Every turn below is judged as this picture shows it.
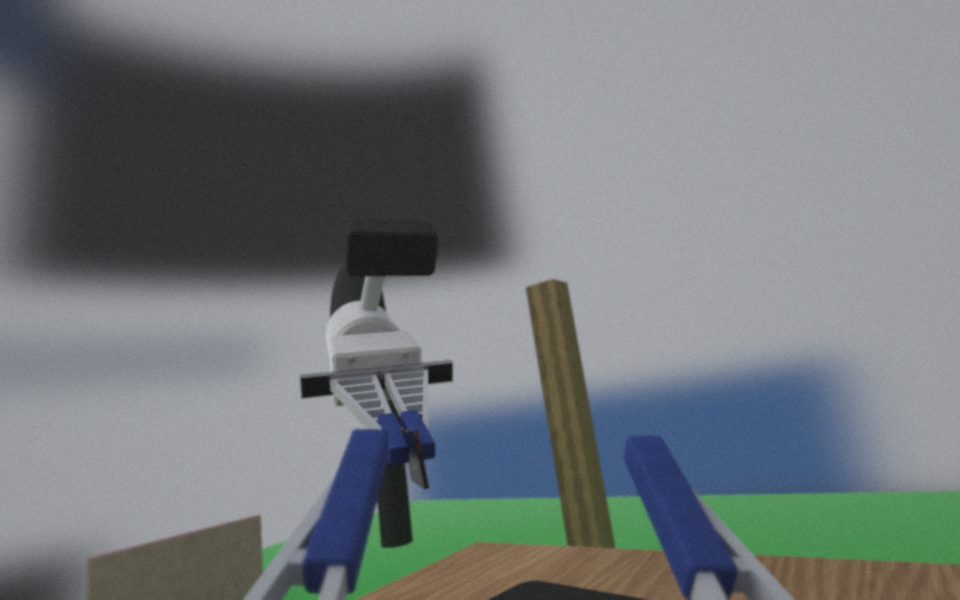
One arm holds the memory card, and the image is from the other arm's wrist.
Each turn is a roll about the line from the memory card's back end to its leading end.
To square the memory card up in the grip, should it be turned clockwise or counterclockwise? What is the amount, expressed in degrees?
6° clockwise
